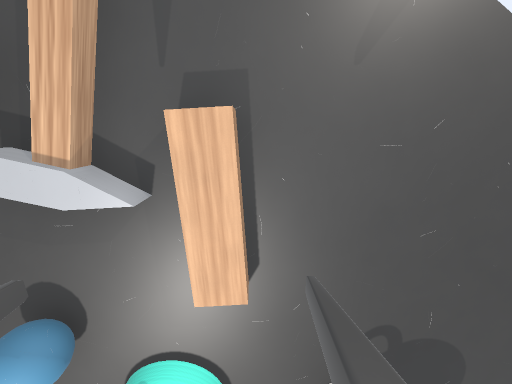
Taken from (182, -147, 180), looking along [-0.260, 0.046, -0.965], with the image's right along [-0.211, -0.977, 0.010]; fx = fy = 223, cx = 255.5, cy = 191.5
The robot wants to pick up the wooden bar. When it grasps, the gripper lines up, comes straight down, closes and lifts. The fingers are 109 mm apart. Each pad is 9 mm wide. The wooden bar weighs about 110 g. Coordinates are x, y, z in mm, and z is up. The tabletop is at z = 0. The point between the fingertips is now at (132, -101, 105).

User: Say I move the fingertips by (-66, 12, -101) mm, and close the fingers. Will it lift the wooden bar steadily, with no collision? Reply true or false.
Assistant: true

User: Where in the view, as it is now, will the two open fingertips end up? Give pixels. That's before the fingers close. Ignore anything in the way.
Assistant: (158, 275) and (278, 273)
